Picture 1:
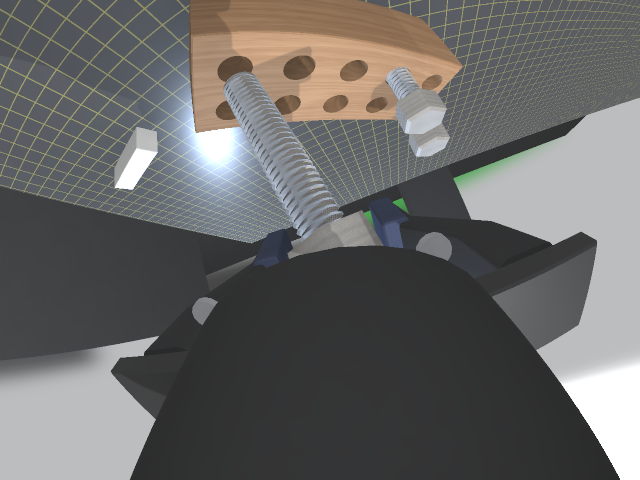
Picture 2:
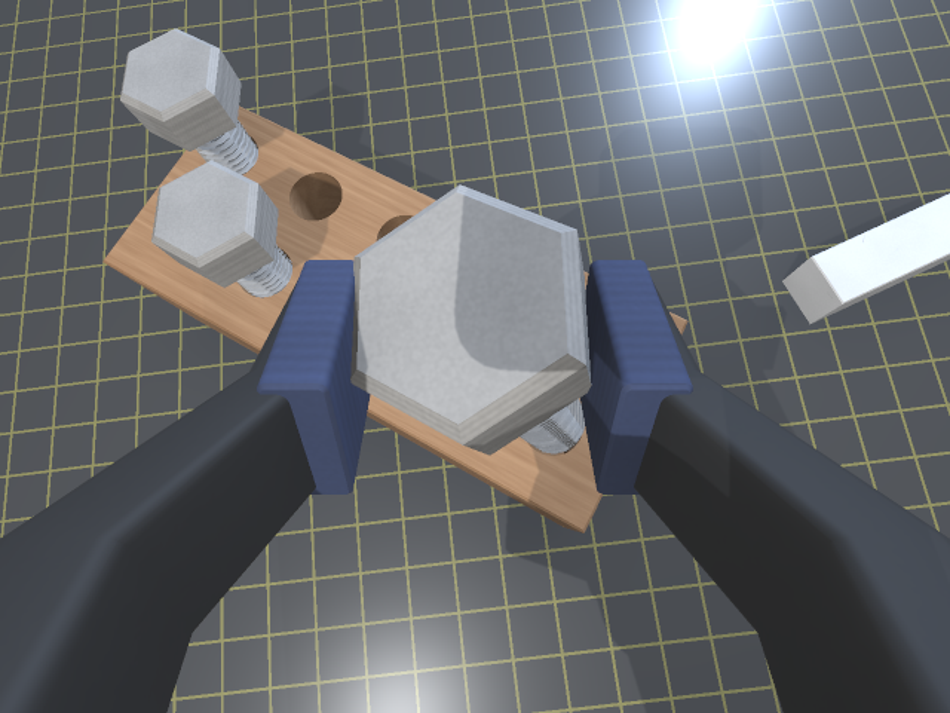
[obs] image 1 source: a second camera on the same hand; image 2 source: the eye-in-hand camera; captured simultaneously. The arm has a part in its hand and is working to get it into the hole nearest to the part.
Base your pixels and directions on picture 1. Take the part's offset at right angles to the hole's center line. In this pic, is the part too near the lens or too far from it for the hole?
Too near
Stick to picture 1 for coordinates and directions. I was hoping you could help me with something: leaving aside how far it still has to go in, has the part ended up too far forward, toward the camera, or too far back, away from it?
forward
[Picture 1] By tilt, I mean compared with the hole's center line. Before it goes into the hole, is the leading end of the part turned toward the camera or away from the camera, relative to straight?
away
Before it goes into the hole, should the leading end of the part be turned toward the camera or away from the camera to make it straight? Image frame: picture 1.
toward
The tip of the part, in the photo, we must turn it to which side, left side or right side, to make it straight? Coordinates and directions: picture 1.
right
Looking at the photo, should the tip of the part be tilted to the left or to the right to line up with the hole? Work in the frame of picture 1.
To the right.
